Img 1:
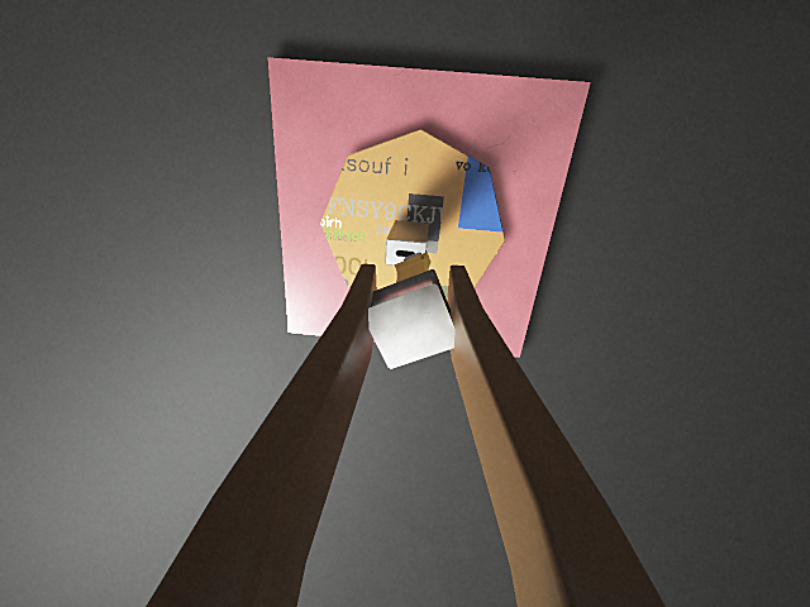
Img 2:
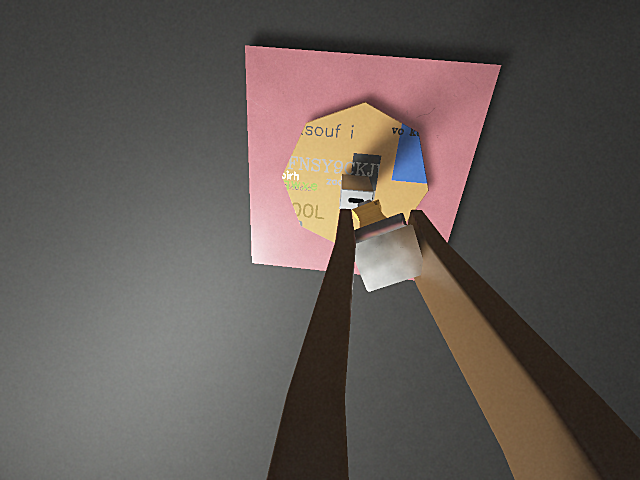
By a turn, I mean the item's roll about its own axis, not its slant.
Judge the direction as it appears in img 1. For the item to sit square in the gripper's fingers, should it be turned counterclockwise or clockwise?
clockwise

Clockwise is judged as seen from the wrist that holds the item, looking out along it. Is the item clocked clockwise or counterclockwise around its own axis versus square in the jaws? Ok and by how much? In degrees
22.7° counterclockwise

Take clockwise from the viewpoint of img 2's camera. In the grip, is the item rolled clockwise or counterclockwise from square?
counterclockwise

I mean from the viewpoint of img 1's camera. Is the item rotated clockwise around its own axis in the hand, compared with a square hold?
no
